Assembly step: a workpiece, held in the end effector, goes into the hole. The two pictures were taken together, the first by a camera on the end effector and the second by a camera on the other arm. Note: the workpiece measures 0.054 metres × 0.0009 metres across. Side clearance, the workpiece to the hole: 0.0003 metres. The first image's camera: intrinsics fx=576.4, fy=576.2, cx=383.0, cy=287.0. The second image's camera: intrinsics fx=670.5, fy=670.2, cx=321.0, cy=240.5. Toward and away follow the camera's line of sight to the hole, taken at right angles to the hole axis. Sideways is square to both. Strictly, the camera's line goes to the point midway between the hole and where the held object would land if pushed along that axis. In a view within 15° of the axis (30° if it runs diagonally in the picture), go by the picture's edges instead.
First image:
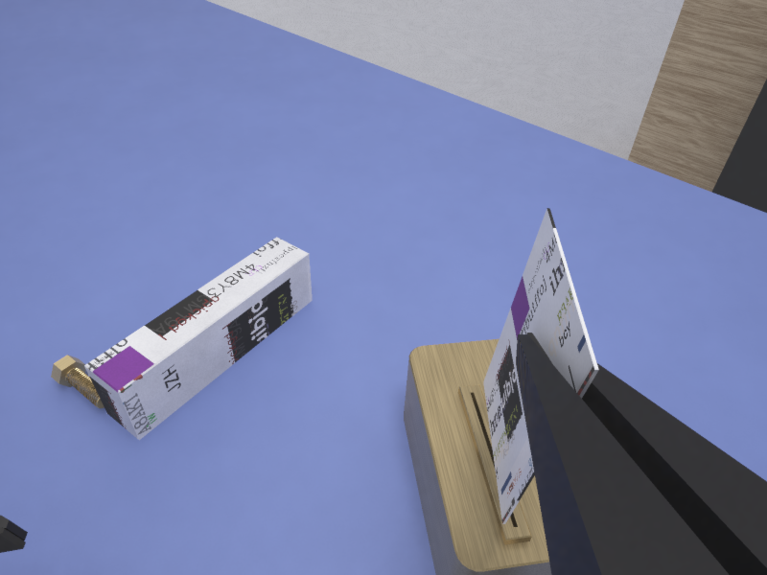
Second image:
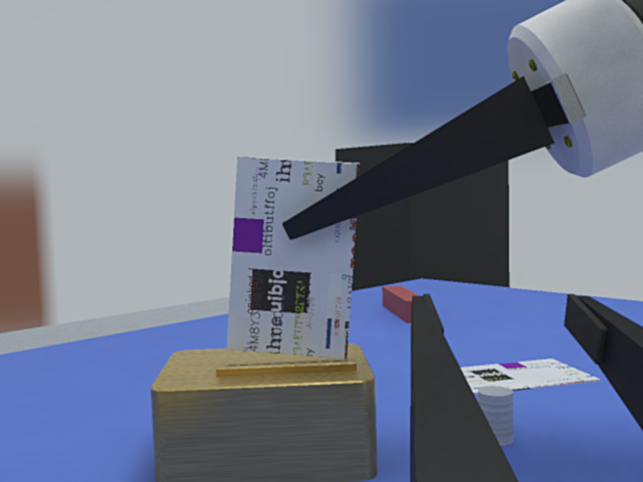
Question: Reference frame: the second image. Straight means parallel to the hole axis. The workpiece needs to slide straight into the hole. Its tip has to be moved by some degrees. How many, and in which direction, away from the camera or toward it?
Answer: 1.9 degrees, away from the camera.

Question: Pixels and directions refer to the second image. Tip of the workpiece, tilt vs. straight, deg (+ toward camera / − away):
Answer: 1.9°

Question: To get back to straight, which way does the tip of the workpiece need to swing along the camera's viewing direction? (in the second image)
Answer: Away from the camera

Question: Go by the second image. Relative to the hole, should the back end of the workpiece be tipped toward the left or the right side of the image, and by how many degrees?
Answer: Toward the left side, 5.2 degrees

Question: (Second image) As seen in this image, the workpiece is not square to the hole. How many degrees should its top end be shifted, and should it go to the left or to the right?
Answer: 5.2 degrees, to the left

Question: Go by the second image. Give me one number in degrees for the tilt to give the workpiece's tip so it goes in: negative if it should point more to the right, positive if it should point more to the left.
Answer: -5.2°
